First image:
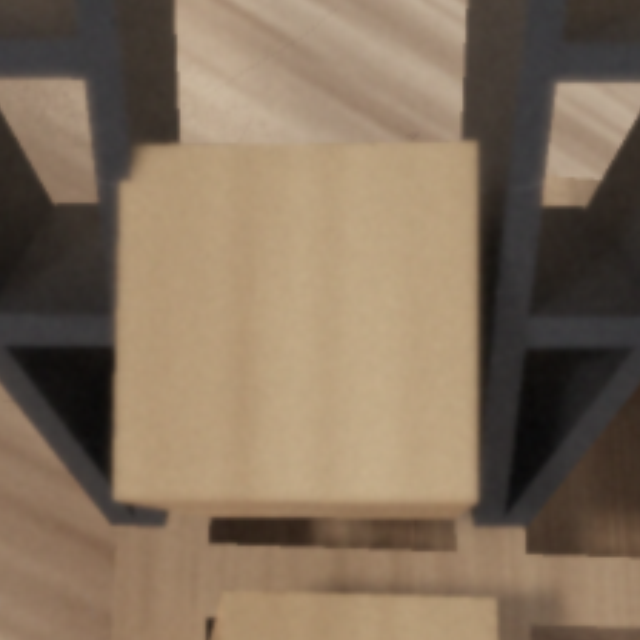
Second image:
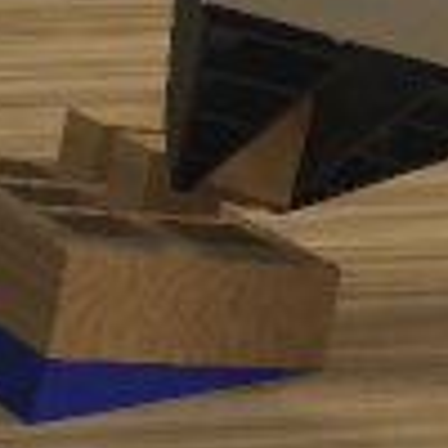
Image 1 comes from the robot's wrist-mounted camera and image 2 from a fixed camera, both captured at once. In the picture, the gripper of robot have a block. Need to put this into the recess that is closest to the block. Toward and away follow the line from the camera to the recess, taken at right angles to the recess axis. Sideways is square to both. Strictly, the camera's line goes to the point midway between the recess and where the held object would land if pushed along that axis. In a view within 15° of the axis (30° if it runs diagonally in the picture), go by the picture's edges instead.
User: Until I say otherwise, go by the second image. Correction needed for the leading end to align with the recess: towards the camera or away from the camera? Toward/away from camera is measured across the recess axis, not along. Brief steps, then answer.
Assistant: The second image: leading end at [227, 195], recess at [214, 233]
The first image: leading end at [330, 394], recess at [334, 429]
Let g be the gap along the axis, d the offset away from the second image's camera, and s the offset to the right in the second image
s ≈ 1.3 mm
In the second image it looks 8.2 mm out along the axis: 0.98 g + 0.19 d = 8.2
In the first image it looks 2.4 mm out along the axis: 0.36 g - 0.93 d + 0.1 s = 2.4
Solving: g = 8.2 mm, d = 0.7 mm
So: Towards
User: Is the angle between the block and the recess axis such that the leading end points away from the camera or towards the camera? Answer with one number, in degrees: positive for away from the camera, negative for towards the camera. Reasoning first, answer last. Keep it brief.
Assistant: If it were straight, the block would be seen about 80° from end-on
It's seen about 97° from end-on
Its rear end leans 97 - 80 = 17° away from the camera, so its leading end points towards the camera
So: -17
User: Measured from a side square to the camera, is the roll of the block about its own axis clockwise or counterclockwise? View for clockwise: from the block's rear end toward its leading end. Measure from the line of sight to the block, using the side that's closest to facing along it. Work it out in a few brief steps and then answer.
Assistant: Across its leading end, its midline runs from [189, 184] to [265, 207]
Square to the camera, that would run from [183, 185] to [271, 206]
So it's rolled about 29° counterclockwise
So: Counterclockwise
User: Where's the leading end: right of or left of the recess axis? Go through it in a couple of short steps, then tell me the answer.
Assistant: Leading end at [227, 195], recess at [214, 233]
Gap along the axis ≈ 8.2 mm
Pushed straight in, it lands at [220, 233]
Its miss has a component of 6.0 px right
Scale that way ≈ 4.71 px/mm
Offset = 6.0 / 4.71 = 1.3 mm
So: Right
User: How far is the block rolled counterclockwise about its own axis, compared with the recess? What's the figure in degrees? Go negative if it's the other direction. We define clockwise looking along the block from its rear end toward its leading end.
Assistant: 0
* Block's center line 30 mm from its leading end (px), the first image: [296, 320]
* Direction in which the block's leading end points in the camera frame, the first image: [0.05, 0.07, 1.00]
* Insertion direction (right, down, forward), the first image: [-0.15, 0.30, 0.94]
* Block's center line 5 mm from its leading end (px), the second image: [233, 173]
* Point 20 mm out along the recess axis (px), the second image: [231, 141]
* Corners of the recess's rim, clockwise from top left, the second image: [150, 218], [235, 224], [278, 247], [192, 242]
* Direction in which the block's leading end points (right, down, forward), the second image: [-0.21, 0.93, -0.29]
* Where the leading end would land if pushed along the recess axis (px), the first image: [317, 429]
